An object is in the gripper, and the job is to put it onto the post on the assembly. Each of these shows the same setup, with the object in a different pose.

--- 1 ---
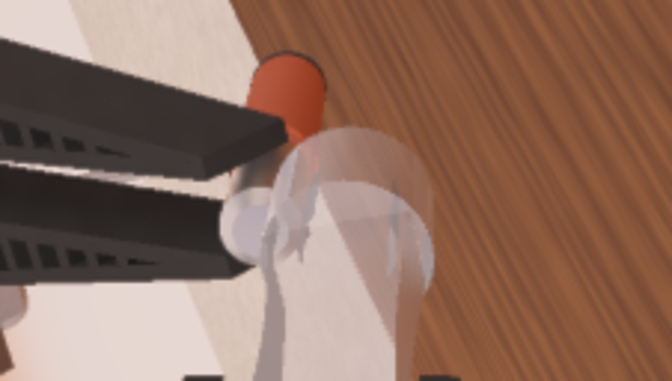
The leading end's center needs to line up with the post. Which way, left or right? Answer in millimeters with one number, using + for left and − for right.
12.7
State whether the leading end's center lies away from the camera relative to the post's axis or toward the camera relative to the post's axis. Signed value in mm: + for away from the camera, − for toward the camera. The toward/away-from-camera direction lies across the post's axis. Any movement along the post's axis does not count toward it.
-6.8
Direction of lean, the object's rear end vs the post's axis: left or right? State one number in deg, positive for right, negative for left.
-1.4
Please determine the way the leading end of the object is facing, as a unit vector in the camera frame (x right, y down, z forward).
[0.04, -0.44, 0.89]

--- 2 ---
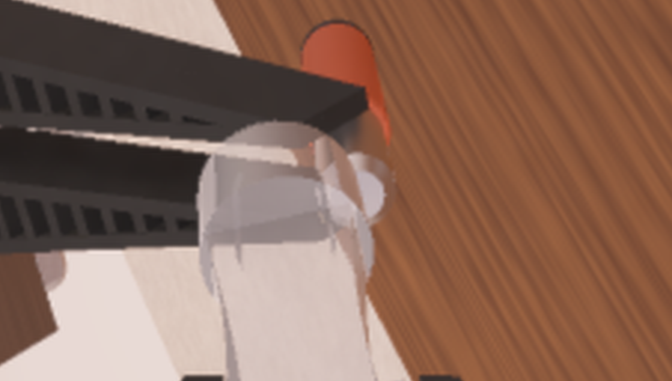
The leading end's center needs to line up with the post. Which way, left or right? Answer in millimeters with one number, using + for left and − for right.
-11.5
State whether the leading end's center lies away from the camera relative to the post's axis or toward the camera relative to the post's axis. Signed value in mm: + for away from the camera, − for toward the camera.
-6.5
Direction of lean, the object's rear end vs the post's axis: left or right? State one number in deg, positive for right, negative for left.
2.9
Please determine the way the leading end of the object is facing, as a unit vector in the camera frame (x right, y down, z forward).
[-0.11, -0.46, 0.88]

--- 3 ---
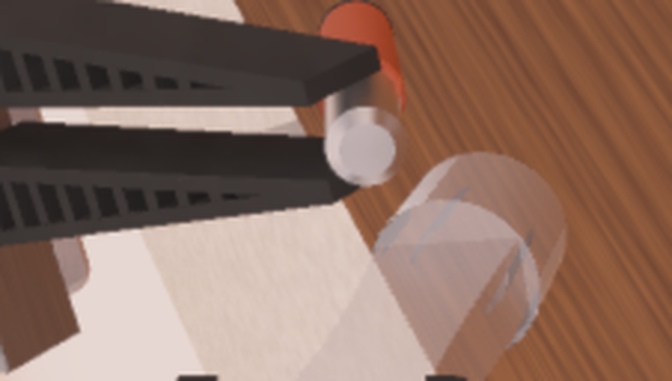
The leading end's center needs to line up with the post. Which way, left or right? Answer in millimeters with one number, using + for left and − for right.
14.5
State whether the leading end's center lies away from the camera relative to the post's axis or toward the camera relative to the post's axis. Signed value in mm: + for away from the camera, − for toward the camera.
11.2
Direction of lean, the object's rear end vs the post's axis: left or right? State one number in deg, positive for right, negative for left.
-20.1
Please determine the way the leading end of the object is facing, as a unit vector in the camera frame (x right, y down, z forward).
[0.32, -0.38, 0.87]

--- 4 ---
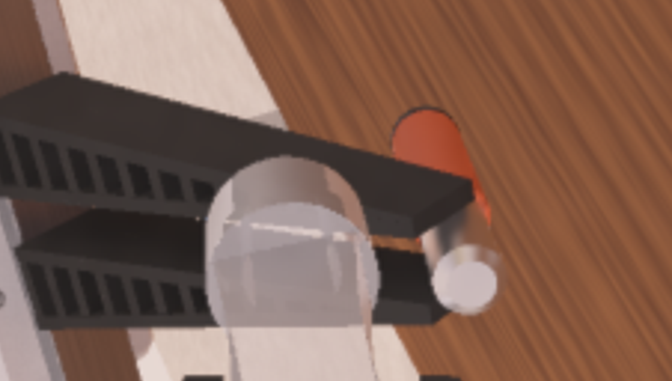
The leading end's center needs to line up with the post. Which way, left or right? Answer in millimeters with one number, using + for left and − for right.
-26.4
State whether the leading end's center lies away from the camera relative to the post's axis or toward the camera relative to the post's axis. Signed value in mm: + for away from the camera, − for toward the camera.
-22.2
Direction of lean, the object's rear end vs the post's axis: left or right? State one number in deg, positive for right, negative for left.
2.6
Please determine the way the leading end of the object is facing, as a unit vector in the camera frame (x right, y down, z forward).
[-0.09, -0.38, 0.92]

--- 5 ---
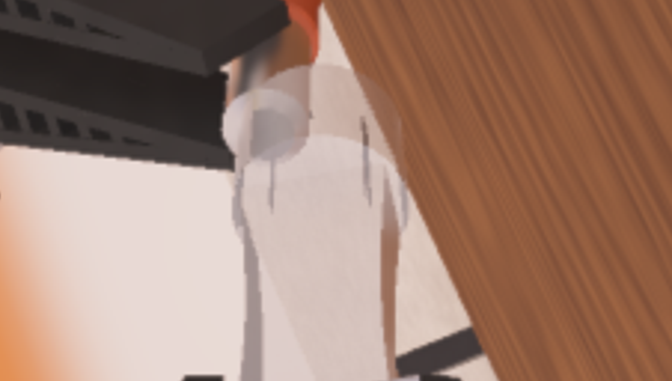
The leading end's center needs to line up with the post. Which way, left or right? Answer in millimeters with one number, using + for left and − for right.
7.6
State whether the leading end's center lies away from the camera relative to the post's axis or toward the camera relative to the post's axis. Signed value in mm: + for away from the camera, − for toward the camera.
-0.9
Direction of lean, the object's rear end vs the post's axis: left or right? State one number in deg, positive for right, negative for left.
0.6
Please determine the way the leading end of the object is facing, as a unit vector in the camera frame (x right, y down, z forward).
[-0.02, -0.58, 0.81]

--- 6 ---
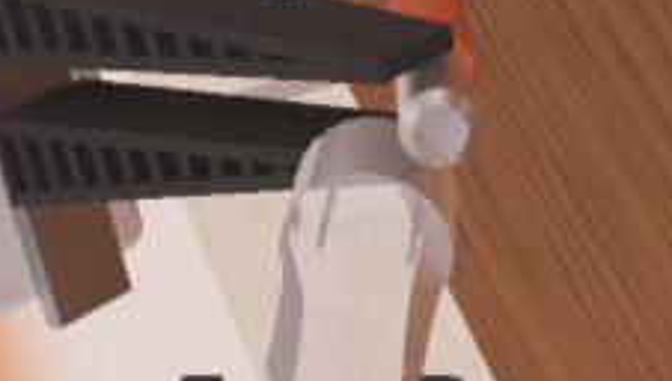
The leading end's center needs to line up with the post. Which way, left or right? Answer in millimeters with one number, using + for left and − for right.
-9.8
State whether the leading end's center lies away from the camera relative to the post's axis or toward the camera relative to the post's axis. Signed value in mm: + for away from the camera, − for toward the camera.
4.7
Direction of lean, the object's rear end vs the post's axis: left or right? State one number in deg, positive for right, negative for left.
-4.9
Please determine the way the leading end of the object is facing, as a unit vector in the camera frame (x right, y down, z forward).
[0.09, -0.47, 0.88]

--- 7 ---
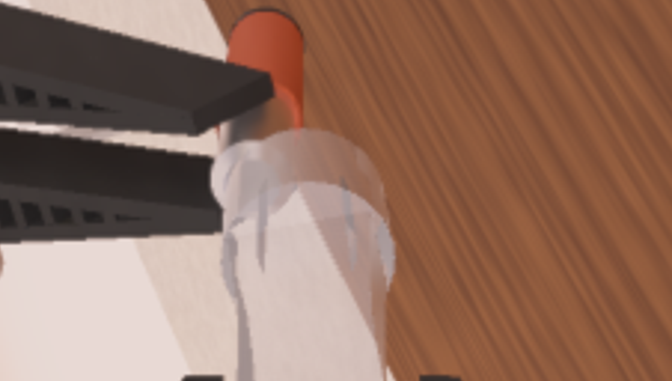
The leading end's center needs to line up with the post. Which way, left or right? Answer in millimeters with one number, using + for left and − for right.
7.7
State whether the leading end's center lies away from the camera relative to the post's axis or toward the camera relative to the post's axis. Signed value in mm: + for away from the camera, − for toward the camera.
0.0
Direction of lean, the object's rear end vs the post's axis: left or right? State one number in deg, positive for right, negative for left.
1.5
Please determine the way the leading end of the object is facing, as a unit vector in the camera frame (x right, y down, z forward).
[-0.05, -0.44, 0.90]

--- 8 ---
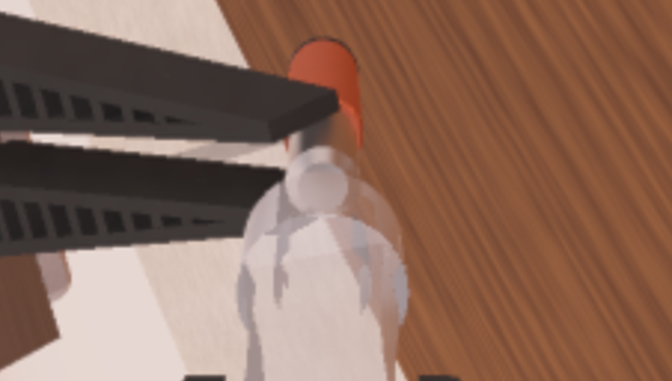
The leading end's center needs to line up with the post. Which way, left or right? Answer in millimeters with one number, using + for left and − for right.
0.0
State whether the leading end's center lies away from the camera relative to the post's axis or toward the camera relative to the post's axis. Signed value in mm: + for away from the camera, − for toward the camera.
0.0
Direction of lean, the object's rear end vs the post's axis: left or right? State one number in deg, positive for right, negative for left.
0.0
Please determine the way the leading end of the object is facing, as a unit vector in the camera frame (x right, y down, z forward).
[-0.02, -0.34, 0.94]
